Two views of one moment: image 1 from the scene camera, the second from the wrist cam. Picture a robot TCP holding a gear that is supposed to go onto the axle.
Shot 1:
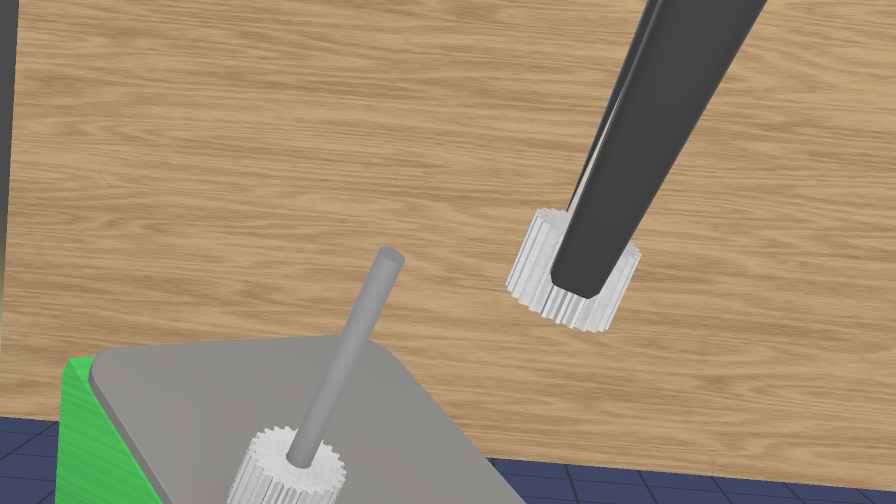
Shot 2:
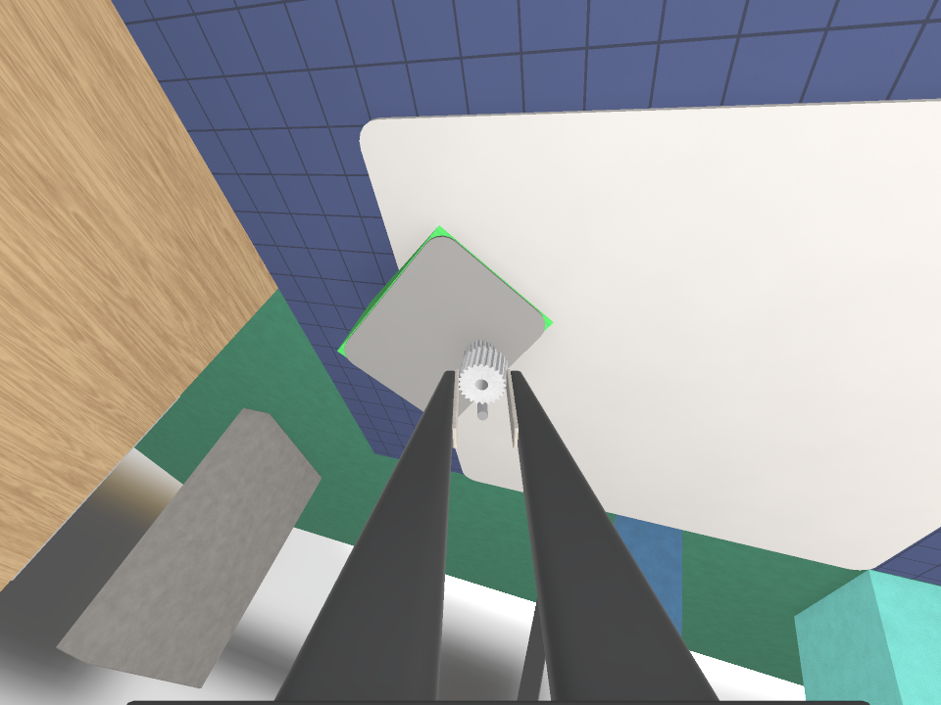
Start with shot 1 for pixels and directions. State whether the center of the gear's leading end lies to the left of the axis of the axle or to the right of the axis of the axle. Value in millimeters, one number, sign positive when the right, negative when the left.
30.3
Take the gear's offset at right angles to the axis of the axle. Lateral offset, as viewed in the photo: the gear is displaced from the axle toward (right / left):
Right
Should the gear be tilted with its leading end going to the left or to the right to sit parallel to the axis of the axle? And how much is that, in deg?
4° left
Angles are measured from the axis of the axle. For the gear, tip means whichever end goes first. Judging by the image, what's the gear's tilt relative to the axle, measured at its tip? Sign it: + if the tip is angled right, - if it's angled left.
4°
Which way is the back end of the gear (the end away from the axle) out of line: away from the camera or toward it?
Away from the camera
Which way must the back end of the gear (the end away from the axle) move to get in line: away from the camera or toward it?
Toward it
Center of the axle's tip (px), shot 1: (392, 254)
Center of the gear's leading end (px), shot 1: (557, 304)
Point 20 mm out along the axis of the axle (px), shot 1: (435, 159)
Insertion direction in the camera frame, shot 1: [-0.39, 0.82, 0.40]
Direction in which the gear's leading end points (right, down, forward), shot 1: [-0.36, 0.89, 0.29]
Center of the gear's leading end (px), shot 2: (484, 365)
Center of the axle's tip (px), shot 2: (482, 415)
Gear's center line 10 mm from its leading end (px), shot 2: (482, 378)
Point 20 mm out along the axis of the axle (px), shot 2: (483, 443)
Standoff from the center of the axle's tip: 5.3 mm
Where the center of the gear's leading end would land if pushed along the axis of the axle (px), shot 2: (484, 359)
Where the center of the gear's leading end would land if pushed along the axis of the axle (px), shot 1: (544, 328)
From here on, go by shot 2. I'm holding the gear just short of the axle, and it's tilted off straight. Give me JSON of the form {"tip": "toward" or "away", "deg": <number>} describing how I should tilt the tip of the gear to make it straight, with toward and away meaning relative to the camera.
{"tip": "away", "deg": 3}
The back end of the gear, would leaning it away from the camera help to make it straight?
No
